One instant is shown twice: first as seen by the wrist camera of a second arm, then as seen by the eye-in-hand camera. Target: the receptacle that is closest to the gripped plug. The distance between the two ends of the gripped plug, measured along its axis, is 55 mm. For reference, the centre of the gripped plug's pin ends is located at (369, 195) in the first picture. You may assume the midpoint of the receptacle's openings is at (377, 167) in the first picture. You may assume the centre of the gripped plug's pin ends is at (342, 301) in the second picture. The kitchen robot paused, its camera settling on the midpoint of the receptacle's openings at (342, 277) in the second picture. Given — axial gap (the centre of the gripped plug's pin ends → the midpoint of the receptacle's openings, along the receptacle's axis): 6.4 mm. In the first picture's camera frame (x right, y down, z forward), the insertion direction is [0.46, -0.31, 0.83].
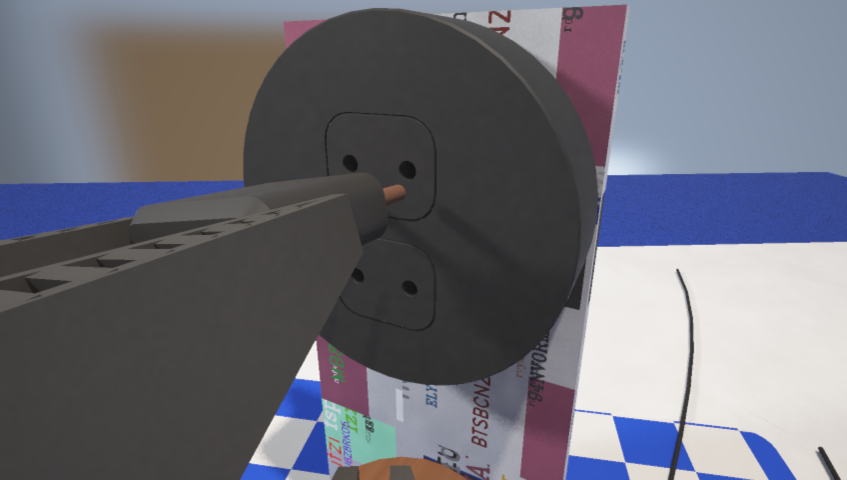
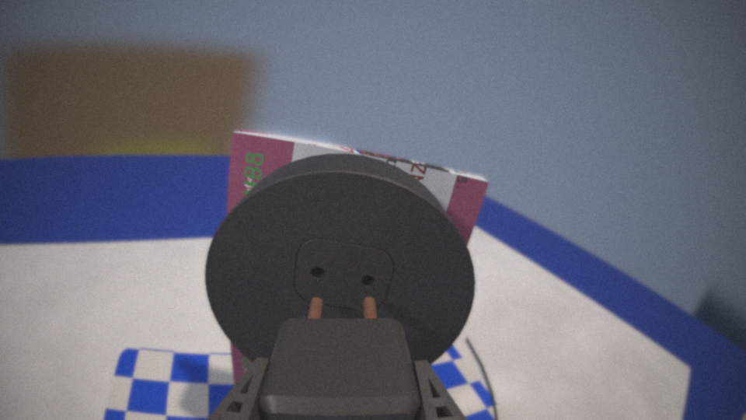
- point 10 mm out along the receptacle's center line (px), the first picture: (357, 174)
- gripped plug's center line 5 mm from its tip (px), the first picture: (359, 198)
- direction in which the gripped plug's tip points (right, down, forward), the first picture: [0.46, -0.23, 0.86]
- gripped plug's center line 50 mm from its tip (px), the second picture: (339, 409)
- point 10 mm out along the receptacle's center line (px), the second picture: (341, 293)
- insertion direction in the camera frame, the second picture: [-0.05, -0.36, 0.93]
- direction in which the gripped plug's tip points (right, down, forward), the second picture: [-0.06, -0.28, 0.96]
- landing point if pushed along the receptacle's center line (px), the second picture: (343, 291)
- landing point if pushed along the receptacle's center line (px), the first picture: (382, 189)
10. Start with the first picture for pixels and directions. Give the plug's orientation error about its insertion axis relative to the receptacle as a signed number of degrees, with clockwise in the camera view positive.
-11°
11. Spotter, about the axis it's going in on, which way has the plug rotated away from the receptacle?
Counterclockwise
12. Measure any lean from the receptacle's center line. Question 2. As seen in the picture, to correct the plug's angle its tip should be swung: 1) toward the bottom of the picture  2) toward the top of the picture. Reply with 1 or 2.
2
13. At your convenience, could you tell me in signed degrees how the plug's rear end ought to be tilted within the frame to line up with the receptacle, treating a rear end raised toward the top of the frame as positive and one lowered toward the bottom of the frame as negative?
-5°
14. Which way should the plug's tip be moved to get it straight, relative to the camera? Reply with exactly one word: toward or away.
toward
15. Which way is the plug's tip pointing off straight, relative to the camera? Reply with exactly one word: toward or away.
away
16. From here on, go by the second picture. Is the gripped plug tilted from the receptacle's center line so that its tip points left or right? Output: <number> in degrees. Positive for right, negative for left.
0
